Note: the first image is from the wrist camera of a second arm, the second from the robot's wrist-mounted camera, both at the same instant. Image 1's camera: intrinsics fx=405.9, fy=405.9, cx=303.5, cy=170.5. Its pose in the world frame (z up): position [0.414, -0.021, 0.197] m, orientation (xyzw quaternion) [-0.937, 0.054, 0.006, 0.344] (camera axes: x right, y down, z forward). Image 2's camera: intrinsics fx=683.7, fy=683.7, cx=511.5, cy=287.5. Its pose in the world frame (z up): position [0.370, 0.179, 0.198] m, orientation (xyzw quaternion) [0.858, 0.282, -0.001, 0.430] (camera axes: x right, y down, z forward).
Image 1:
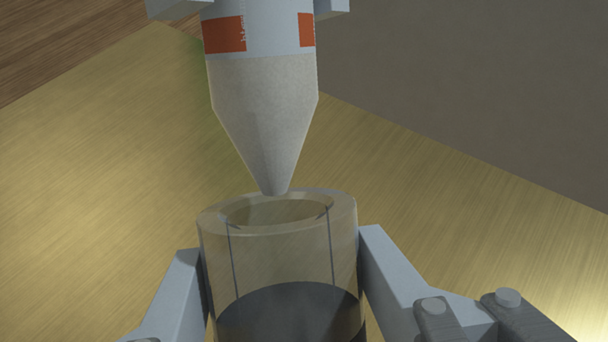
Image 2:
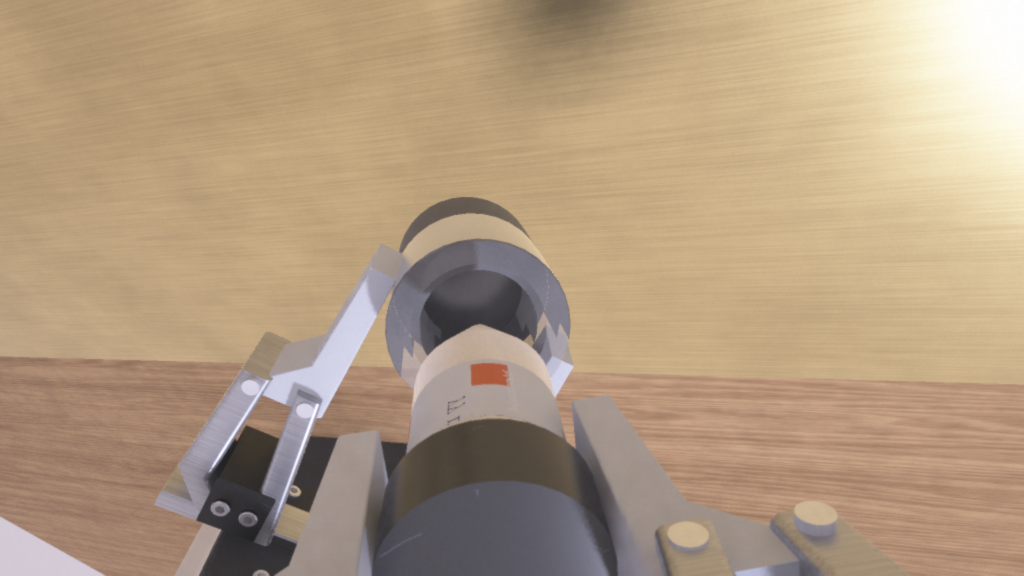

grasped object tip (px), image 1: (274, 191)
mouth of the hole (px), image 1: (276, 206)
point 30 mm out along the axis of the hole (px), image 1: (264, 100)
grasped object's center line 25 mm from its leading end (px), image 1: (265, 103)
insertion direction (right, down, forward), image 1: [0.10, 0.98, 0.19]
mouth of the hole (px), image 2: (479, 330)
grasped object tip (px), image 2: (479, 337)
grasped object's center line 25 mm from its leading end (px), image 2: (483, 392)
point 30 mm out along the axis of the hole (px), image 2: (489, 380)
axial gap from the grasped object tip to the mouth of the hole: 4 mm
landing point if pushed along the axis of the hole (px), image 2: (478, 331)
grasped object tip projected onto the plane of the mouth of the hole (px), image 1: (276, 206)
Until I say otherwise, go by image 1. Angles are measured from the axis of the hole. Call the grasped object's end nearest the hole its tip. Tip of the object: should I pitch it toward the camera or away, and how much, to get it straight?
Toward, 6°
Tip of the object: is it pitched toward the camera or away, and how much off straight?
Away, 6°
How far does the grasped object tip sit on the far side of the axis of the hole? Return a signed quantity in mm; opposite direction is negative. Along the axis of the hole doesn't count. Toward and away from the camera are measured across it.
0
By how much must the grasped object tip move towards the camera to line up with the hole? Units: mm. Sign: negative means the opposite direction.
0
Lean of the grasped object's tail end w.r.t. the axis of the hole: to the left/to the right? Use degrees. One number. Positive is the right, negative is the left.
1
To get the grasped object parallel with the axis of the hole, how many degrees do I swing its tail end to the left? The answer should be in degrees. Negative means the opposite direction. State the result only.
1
